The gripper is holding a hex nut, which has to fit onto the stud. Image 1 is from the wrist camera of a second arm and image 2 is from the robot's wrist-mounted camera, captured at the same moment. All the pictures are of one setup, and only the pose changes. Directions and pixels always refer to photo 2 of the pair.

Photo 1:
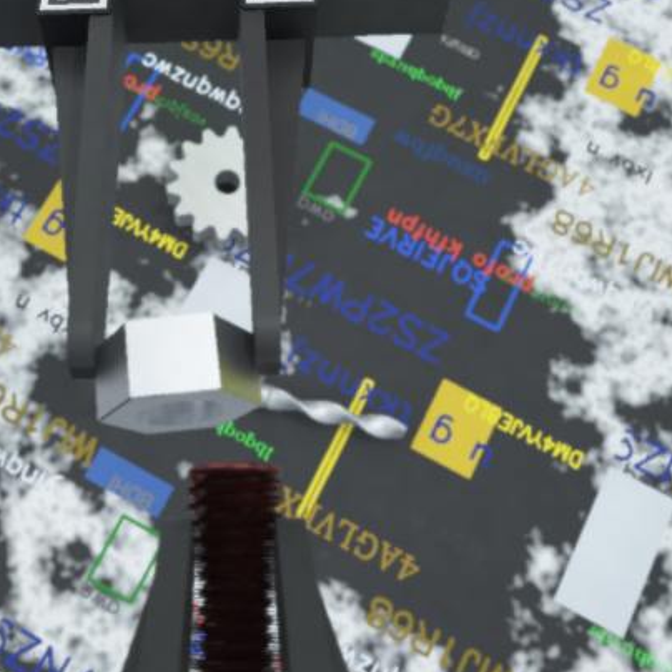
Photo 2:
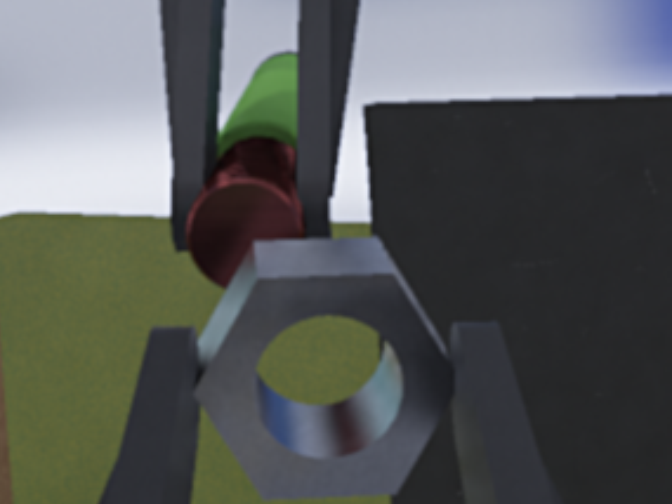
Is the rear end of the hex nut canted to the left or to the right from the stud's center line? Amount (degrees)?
6 deg right
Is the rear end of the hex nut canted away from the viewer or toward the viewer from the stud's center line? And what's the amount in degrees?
1 deg away
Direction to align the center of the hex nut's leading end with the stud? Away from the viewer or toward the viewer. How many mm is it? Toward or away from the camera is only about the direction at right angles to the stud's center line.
8 mm toward
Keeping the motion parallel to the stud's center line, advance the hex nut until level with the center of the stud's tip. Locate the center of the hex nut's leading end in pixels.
[319, 310]

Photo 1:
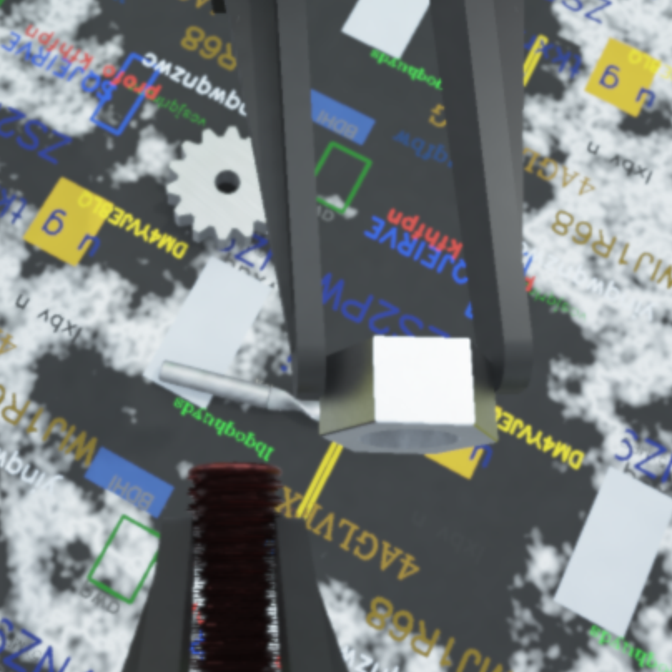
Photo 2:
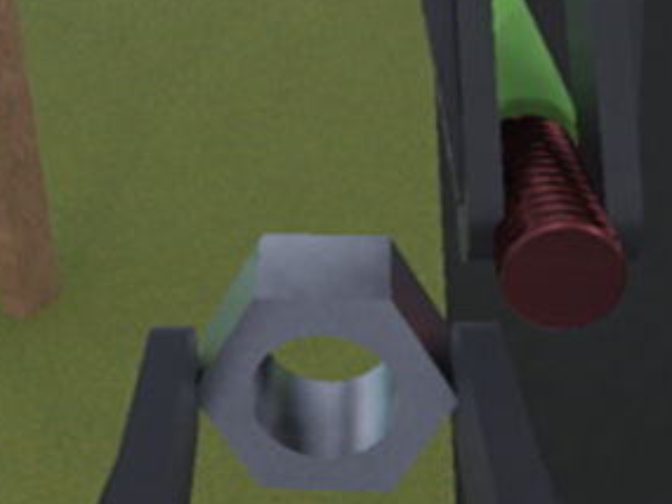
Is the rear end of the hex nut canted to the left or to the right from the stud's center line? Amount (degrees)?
2 deg left
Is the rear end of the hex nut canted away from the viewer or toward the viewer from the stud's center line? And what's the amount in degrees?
0 deg
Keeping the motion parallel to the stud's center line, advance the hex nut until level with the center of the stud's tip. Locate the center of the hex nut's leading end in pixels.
[328, 301]

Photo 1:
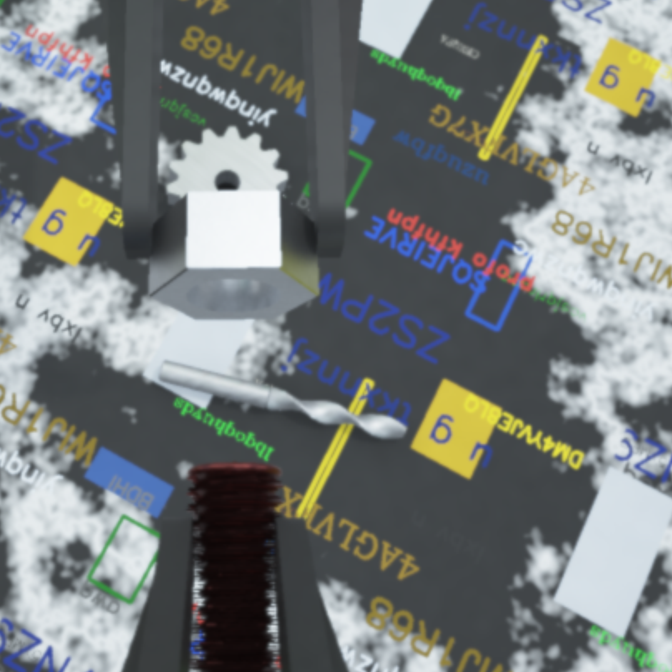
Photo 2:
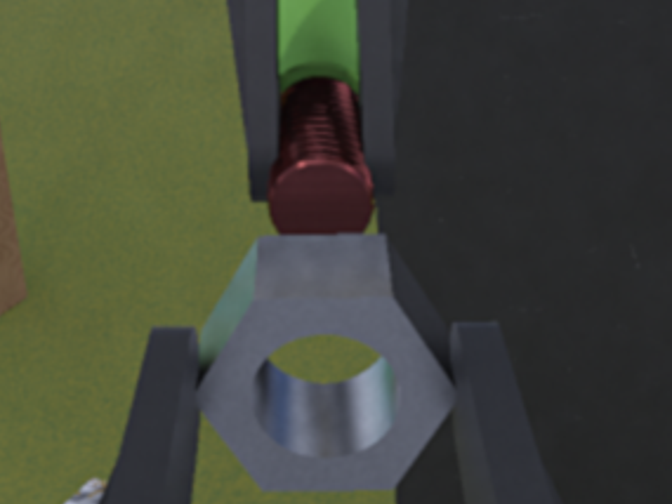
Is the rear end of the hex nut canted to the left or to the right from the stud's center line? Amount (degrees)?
0 deg
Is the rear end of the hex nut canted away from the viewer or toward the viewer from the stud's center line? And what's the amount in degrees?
0 deg
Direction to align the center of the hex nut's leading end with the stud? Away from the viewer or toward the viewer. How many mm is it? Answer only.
0 mm
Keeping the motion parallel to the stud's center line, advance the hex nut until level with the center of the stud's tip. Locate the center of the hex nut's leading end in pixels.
[320, 208]
